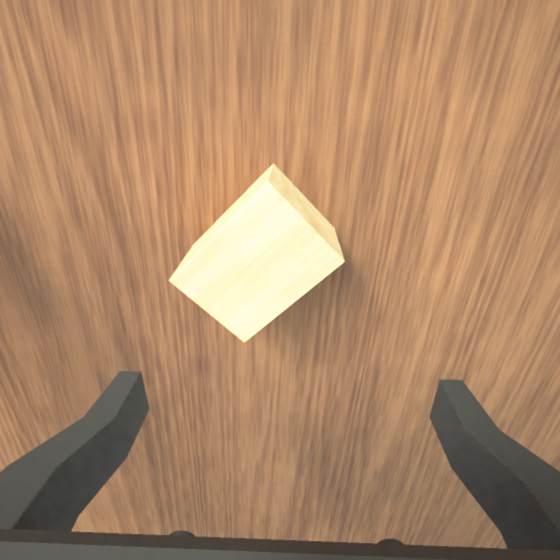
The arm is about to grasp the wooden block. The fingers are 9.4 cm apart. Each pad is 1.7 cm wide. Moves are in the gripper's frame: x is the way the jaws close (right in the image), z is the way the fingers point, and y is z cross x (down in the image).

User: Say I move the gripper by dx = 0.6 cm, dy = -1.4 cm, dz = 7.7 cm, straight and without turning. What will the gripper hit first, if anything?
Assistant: The wooden block

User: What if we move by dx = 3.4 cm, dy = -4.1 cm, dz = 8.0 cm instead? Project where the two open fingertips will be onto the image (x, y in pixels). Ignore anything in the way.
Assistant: [263, 205] and [464, 207]

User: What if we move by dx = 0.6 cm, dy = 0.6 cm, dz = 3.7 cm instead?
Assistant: [195, 338] and [415, 343]

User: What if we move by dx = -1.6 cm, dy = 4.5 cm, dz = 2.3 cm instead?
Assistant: [146, 428] and [358, 435]

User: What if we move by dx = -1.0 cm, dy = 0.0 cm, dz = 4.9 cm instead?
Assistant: [163, 311] and [372, 315]

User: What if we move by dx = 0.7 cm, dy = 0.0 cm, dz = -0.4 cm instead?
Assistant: [160, 401] and [460, 409]

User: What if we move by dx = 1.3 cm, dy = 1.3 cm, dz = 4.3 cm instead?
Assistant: [213, 344] and [423, 349]
